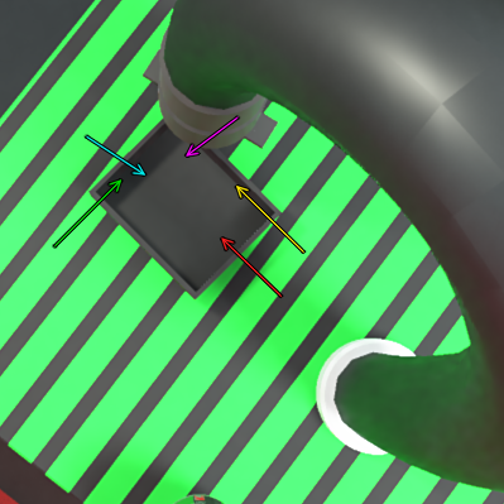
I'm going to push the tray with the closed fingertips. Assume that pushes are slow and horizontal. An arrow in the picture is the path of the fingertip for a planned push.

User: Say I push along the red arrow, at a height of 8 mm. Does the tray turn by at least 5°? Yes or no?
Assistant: No
